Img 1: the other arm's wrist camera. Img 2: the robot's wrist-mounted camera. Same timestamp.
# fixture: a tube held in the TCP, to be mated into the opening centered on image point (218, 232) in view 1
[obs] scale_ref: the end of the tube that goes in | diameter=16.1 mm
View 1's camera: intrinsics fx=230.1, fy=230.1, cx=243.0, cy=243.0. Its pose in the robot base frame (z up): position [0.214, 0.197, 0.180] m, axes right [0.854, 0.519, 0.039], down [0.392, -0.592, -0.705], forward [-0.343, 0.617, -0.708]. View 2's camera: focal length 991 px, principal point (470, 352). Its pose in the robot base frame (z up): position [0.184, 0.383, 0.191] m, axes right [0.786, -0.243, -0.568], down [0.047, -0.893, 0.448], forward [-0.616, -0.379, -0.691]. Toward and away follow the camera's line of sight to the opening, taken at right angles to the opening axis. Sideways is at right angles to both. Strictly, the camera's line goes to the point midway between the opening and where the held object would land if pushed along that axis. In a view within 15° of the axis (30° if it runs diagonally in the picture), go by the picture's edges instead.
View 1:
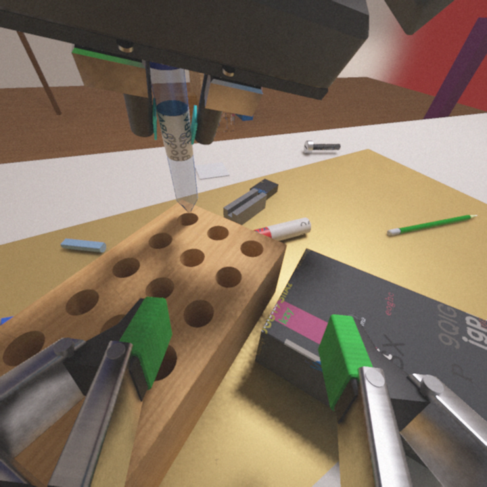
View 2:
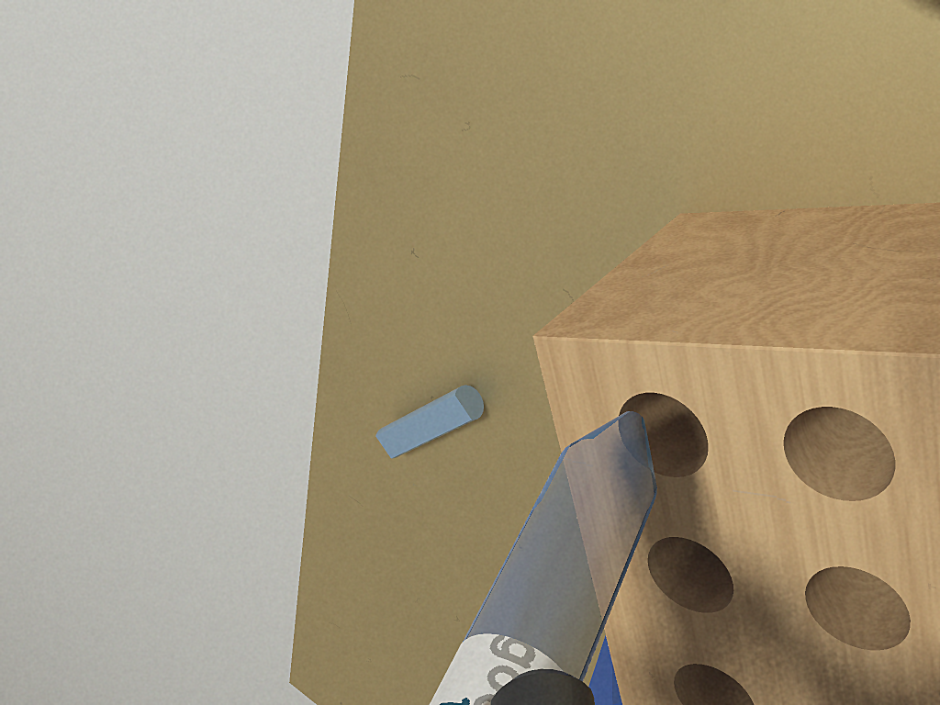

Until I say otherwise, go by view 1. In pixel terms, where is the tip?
(189, 210)
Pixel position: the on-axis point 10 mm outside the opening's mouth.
(217, 222)
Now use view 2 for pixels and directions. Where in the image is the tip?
(633, 420)
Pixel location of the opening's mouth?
(837, 454)
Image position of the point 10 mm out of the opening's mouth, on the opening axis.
(816, 490)
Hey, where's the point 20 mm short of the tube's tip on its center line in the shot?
(595, 502)
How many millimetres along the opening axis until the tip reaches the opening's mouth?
4.3 mm
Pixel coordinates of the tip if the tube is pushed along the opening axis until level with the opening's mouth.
(644, 408)
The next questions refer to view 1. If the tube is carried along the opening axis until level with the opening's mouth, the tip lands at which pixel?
(189, 214)
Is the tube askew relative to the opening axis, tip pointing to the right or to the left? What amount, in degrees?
Left, 0.7 degrees
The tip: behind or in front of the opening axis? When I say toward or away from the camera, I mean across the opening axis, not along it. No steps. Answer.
Behind
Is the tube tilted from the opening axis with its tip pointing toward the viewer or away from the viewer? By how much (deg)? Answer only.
Away, 12.0 degrees
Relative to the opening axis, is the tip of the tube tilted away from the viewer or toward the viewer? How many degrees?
Away, 12.0 degrees
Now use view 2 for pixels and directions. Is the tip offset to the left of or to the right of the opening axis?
Left
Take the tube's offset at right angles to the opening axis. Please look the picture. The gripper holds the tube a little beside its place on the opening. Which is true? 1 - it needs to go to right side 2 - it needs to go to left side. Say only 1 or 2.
1
